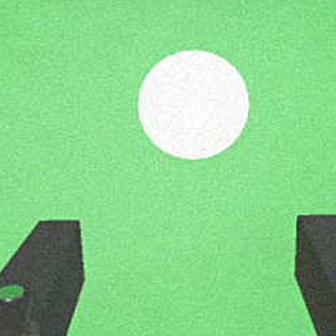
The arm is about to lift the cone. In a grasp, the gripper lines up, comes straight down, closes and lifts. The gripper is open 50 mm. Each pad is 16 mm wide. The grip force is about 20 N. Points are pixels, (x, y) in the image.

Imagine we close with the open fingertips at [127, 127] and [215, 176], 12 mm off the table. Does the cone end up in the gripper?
No
